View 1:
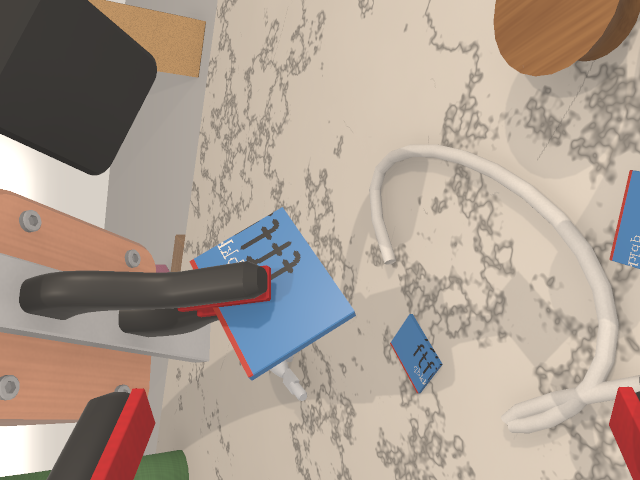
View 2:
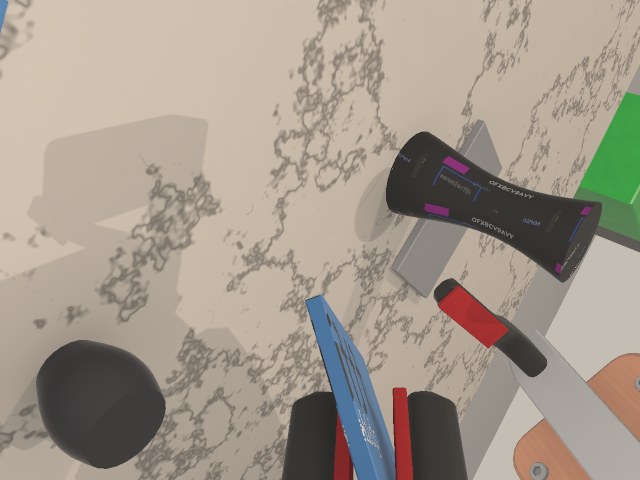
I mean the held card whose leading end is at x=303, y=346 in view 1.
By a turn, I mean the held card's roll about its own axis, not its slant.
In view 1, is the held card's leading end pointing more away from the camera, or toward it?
toward
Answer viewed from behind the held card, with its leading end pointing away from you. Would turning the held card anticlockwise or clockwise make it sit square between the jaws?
clockwise
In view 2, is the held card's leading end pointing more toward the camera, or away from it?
away
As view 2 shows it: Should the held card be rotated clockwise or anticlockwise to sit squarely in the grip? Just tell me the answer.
clockwise
